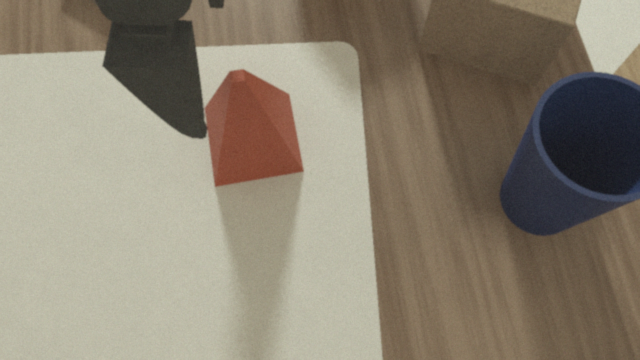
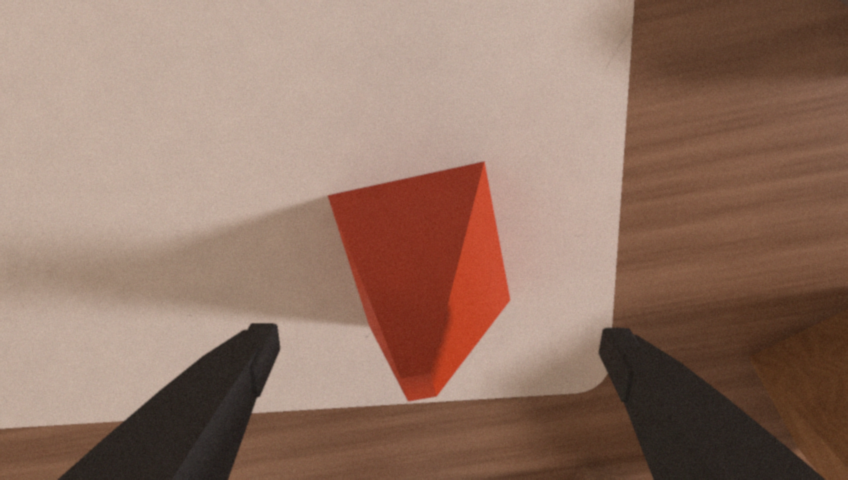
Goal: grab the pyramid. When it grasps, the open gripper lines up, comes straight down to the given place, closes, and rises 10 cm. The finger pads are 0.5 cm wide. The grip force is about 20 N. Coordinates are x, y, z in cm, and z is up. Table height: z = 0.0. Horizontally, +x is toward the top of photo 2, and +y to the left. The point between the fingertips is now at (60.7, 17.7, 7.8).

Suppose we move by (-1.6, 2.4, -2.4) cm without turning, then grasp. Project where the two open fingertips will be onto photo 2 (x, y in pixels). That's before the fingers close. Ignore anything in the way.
(221, 334) and (478, 337)

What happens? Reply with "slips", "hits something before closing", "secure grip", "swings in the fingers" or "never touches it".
secure grip
